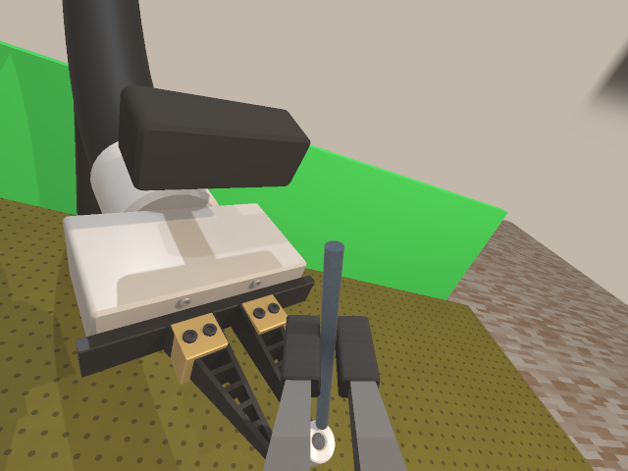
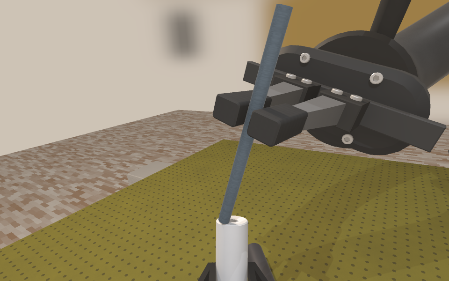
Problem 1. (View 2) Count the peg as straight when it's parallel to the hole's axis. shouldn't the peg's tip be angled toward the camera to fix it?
yes
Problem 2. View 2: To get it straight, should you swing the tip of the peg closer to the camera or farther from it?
closer
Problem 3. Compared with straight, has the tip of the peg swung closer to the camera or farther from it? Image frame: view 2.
farther
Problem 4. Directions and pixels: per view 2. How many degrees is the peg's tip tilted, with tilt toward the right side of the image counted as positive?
-12°
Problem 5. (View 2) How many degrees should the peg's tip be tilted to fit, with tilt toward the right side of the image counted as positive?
12°
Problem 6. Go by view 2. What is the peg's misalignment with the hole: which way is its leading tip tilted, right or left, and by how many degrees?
Left, 12 degrees
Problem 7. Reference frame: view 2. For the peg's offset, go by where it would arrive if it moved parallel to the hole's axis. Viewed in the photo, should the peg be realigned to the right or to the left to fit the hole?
Right
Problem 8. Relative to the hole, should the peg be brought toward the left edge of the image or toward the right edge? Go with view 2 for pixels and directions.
It should be brought toward the right edge.
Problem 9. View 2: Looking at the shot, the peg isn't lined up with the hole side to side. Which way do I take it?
Right
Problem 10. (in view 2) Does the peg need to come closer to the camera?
No.
